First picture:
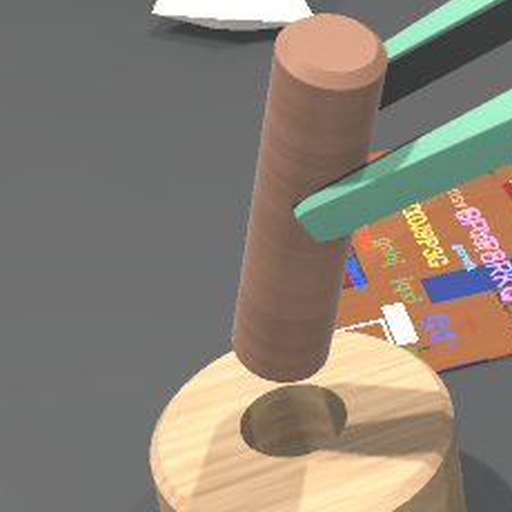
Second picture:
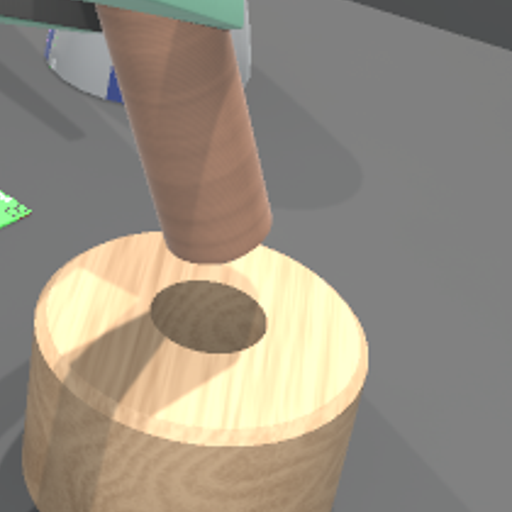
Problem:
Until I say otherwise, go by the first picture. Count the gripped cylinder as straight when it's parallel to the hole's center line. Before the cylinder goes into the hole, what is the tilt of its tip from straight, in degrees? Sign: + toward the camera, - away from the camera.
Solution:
-17°

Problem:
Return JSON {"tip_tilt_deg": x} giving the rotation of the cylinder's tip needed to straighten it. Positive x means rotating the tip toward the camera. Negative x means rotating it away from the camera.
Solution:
{"tip_tilt_deg": 17}

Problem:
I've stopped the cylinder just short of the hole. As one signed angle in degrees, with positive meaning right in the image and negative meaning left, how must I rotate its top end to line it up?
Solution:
-13°

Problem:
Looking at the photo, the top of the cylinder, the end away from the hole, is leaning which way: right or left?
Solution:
right
